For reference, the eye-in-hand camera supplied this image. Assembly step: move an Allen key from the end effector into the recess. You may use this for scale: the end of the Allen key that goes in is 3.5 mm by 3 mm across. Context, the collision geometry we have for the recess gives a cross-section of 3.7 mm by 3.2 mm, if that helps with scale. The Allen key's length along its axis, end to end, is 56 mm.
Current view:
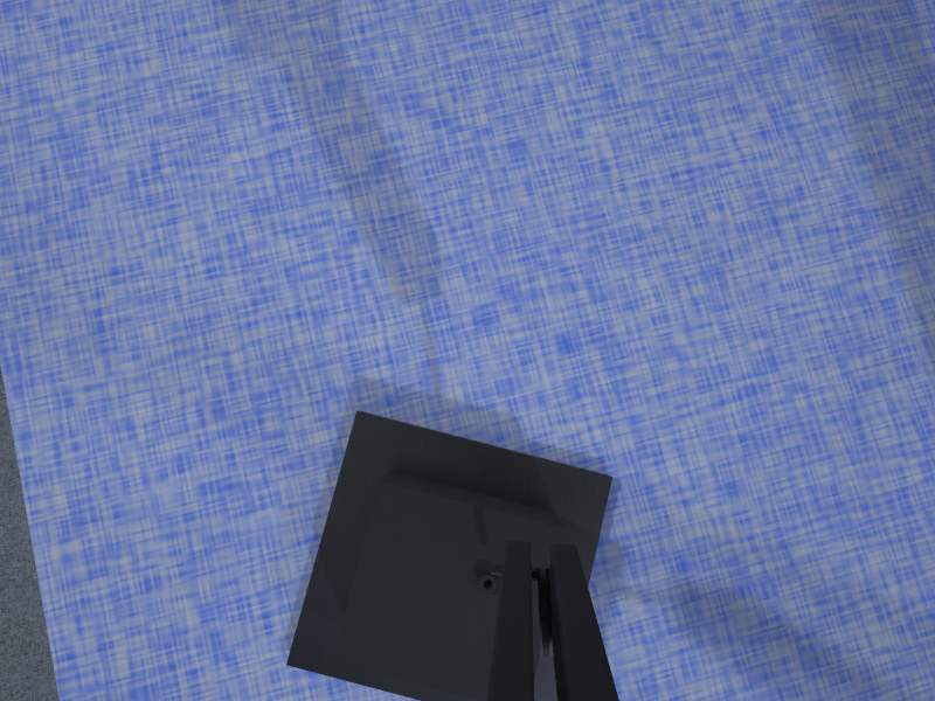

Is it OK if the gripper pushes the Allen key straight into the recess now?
Not yet. Tilt the Allen key's rear end 14° left and 15° away from the camera, pivoting on its tip. Turn it 12° clockwise, as seen from its rear end. Move the Allen key 0.003 m left and 0.006 m away from the camera. Then slide it straight in.
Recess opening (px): [488, 584]
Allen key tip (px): [492, 569]
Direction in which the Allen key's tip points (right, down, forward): [-0.21, 0.37, 0.90]
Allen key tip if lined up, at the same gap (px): [488, 586]
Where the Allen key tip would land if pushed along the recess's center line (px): [492, 567]
